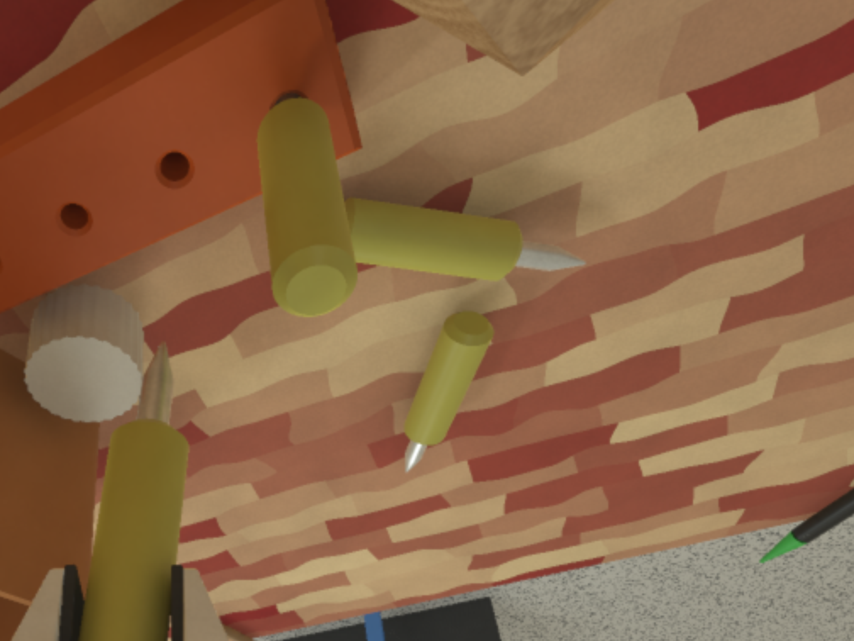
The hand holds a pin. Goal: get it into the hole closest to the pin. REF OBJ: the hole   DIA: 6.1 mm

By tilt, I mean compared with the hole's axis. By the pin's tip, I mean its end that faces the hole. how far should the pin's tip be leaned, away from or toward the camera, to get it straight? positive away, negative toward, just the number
+7.1°
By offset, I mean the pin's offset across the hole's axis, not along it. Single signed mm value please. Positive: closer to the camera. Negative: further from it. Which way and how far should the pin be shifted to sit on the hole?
4.9
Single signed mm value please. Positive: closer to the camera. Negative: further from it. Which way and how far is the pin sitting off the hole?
-4.9
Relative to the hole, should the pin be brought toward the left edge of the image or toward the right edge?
It should be brought toward the right edge.
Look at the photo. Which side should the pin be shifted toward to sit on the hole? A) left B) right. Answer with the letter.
B
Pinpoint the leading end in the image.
(163, 342)
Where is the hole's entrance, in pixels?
(174, 169)
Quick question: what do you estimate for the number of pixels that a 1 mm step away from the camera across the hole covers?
4.8
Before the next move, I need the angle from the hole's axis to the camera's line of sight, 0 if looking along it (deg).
30.9 degrees
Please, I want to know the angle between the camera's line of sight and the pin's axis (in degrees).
49.8 degrees
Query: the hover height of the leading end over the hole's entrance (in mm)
44.5 mm
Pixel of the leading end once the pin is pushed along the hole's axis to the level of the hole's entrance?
(164, 192)
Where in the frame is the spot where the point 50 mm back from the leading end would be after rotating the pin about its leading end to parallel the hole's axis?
(161, 585)
